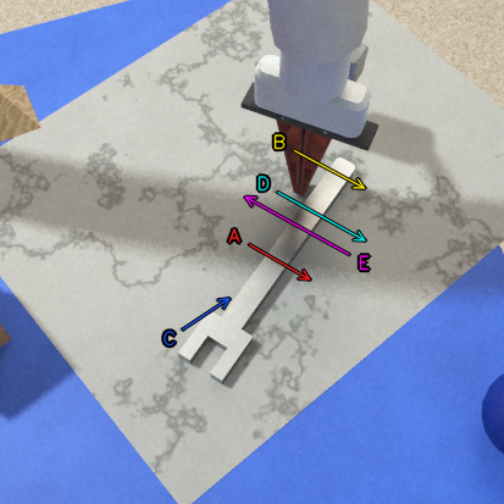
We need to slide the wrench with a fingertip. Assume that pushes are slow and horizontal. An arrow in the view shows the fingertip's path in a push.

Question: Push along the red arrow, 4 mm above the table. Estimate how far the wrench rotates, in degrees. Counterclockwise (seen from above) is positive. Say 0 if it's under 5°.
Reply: -22

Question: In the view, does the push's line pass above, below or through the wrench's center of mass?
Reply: Above it

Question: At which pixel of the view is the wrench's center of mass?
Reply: (271, 269)

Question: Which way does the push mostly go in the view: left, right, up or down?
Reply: right

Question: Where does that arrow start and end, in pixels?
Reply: From (249, 244) to (309, 279)
